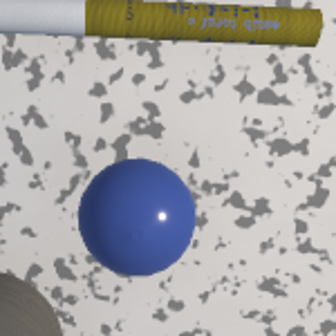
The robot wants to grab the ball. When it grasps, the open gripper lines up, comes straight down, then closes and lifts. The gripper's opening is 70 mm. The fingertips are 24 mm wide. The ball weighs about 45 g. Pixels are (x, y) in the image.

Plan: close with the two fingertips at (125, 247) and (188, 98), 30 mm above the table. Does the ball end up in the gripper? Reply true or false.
false
